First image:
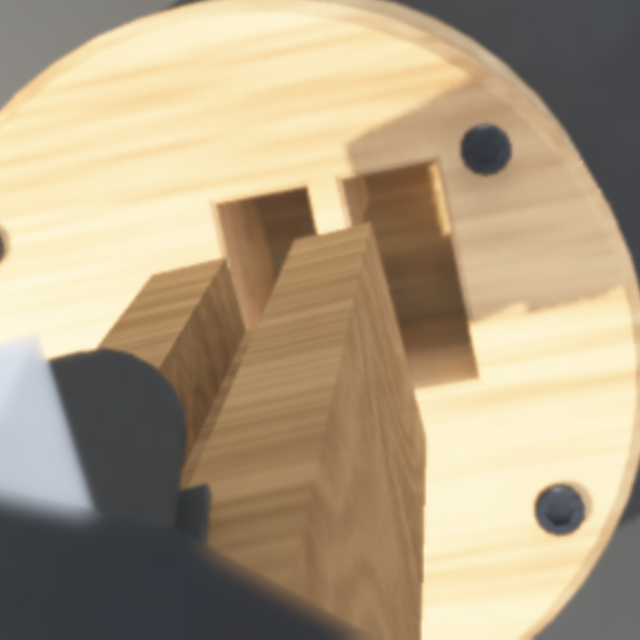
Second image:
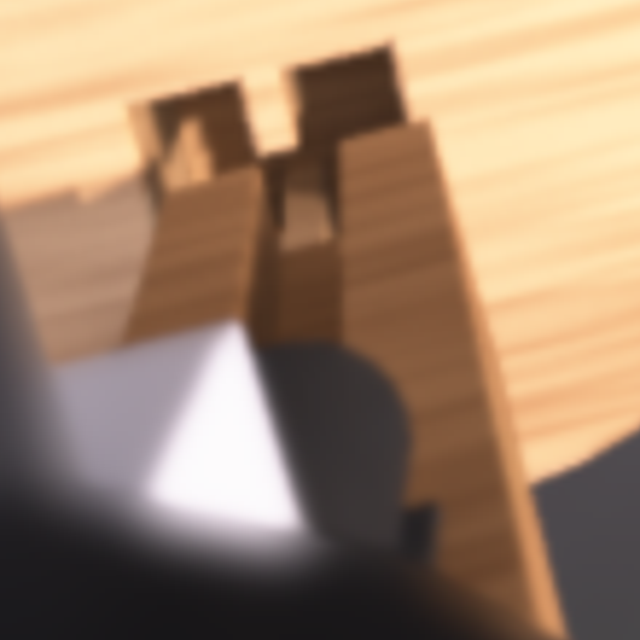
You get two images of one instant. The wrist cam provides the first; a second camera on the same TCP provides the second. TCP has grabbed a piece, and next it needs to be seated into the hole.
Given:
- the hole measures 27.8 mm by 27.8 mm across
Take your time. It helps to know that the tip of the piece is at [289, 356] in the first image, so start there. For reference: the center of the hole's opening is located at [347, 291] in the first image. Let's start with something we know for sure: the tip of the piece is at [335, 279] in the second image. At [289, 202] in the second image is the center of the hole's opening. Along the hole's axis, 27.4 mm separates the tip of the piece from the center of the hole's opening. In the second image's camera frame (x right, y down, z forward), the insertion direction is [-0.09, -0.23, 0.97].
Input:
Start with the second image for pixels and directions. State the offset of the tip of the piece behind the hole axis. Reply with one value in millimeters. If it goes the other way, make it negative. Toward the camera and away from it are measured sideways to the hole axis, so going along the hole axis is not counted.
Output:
-1.3
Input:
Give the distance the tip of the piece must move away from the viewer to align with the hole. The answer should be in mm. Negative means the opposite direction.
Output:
1.3
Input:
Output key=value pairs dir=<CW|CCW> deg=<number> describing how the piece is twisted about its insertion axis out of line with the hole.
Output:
dir=CCW deg=2.6
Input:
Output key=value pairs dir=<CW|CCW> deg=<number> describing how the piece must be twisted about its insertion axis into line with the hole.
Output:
dir=CW deg=2.6
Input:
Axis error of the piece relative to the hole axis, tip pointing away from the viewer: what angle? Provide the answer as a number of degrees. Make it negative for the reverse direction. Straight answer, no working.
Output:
1.2
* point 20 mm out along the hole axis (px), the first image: [336, 330]
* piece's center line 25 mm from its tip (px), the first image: [264, 430]
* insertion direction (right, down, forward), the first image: [0.12, -0.11, 0.99]
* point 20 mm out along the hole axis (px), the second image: [286, 265]
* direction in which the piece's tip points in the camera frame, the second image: [-0.08, -0.21, 0.98]
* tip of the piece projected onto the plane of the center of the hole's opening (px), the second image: [333, 190]
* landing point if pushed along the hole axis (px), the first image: [310, 300]
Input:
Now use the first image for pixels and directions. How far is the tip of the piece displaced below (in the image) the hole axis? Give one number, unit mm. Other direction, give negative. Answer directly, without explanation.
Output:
1.2
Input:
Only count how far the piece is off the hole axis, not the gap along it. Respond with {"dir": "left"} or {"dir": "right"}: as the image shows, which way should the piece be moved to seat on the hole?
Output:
{"dir": "right"}
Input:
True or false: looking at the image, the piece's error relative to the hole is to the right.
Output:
False
